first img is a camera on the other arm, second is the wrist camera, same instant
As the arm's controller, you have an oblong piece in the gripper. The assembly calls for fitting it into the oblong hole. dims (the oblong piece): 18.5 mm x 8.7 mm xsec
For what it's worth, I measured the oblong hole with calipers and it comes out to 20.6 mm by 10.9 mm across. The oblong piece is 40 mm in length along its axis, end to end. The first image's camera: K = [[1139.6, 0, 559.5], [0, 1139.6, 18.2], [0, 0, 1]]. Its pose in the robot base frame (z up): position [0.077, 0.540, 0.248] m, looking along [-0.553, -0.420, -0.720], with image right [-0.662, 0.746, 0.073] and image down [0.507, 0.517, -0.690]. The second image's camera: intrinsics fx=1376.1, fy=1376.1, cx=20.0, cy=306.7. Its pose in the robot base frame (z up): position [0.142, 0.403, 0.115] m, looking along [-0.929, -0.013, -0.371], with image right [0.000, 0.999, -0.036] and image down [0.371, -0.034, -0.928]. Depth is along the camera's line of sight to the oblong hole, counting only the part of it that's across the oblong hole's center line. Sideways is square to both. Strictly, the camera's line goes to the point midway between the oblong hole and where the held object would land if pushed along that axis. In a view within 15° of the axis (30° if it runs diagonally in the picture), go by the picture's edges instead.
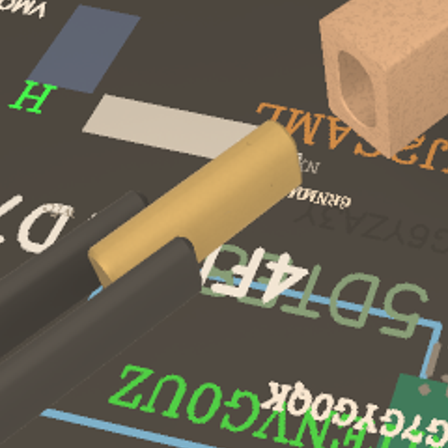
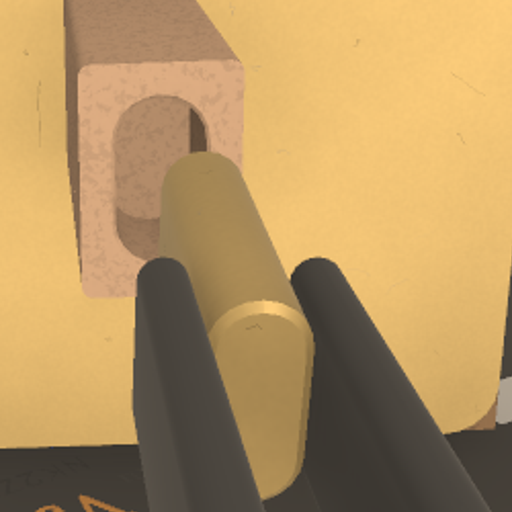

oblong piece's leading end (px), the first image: [287, 150]
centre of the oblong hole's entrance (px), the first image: [355, 91]
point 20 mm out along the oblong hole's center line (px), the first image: [277, 146]
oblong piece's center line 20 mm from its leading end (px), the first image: [201, 214]
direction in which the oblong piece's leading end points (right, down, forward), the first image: [0.67, -0.53, 0.52]
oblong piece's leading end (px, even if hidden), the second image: [199, 231]
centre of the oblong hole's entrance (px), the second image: [160, 183]
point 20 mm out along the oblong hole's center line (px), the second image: [178, 237]
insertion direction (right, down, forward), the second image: [0.00, -0.37, 0.93]
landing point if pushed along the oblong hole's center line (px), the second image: [179, 179]
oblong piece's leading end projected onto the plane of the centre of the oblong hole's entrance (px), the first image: [363, 96]
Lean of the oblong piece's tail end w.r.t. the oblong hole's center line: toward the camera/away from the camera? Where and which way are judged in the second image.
away
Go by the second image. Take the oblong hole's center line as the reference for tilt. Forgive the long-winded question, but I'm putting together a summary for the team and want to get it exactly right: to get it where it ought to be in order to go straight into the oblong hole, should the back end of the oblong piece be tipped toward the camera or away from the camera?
Toward
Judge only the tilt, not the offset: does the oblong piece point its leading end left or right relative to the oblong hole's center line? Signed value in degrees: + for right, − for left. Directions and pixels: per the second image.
1
